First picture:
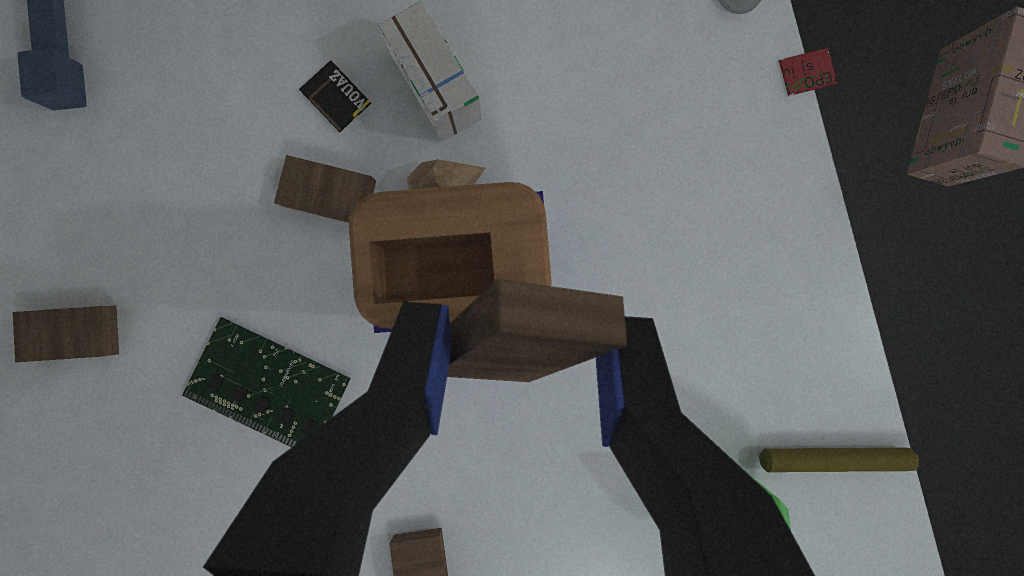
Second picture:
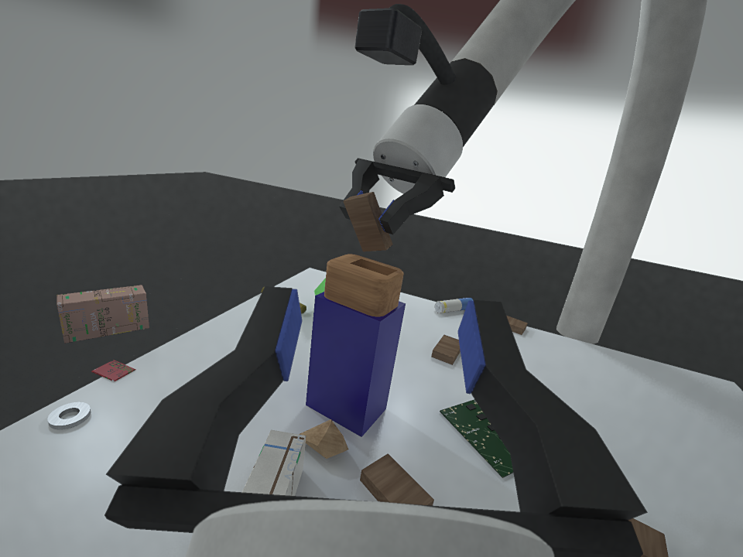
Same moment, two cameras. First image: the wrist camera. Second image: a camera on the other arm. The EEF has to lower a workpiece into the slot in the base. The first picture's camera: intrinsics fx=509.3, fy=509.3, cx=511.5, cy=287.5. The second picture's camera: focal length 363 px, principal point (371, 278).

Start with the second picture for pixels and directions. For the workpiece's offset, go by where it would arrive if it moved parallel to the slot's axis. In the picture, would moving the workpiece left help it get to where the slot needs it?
Yes

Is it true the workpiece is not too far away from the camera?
No

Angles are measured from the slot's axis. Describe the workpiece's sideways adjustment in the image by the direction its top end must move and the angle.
Right, 28°

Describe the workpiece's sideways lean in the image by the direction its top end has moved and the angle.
Left, 28°

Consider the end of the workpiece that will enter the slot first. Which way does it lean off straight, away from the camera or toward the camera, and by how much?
Away from the camera, 4°
